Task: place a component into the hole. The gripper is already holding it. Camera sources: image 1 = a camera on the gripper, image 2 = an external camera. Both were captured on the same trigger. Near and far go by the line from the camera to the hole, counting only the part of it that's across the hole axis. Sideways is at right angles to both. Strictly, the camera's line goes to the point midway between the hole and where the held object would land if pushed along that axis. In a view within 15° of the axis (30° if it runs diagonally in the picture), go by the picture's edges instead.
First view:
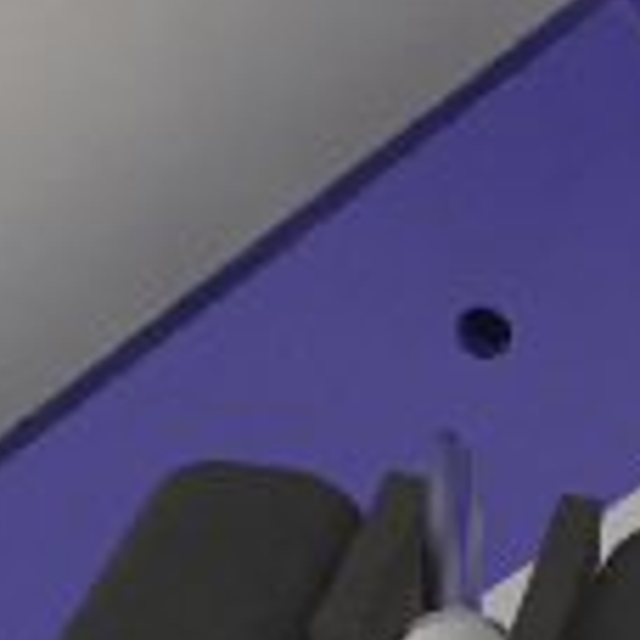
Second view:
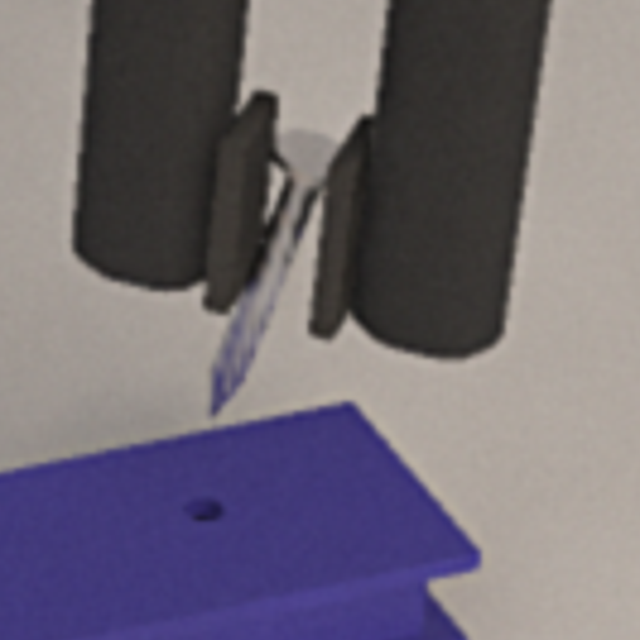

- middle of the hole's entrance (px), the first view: (483, 332)
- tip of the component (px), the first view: (446, 431)
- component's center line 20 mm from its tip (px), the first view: (452, 613)
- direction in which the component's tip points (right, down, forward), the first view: [-0.09, -0.33, 0.94]
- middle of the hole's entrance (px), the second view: (204, 509)
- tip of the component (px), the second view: (210, 416)
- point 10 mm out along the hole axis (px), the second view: (214, 410)
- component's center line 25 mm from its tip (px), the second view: (309, 169)
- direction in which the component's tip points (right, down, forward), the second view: [-0.26, 0.75, 0.60]
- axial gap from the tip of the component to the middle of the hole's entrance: 10 mm
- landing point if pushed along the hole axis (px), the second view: (200, 517)
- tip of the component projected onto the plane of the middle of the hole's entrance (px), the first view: (483, 350)
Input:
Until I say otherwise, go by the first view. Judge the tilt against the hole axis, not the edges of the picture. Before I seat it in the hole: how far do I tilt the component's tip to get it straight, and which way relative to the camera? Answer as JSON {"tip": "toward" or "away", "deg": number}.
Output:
{"tip": "toward", "deg": 7}
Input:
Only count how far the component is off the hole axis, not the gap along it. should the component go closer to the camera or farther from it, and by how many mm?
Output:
closer to the camera, 1 mm
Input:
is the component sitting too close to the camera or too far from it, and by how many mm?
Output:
too far from the camera, 1 mm
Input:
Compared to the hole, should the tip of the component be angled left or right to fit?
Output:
Right.
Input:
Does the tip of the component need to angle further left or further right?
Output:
Further right
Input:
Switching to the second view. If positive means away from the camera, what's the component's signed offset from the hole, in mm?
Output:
-1 mm
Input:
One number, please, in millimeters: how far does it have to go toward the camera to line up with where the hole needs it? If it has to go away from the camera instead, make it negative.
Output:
-1 mm
